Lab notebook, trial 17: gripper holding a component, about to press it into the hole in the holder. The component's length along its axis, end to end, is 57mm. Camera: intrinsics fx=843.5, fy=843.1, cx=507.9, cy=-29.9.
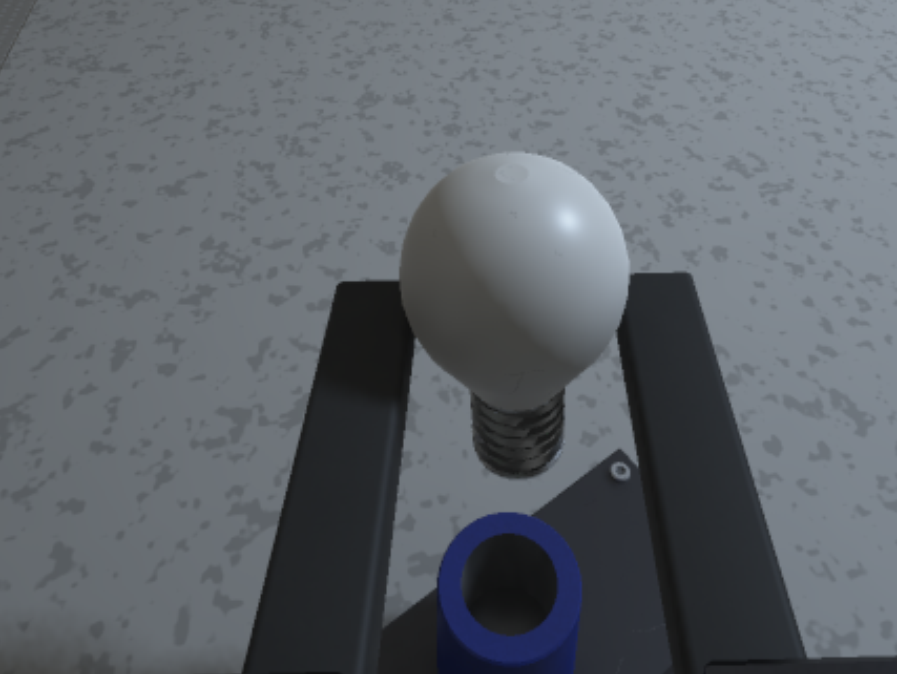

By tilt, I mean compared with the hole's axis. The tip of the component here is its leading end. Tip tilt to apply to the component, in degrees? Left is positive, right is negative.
+3°
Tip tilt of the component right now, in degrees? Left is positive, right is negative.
-3°
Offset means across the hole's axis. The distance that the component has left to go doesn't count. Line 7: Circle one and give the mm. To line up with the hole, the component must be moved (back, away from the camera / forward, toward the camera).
Forward, toward the camera, 6 mm
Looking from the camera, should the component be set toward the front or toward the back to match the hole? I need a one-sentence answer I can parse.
It should be set toward the front.
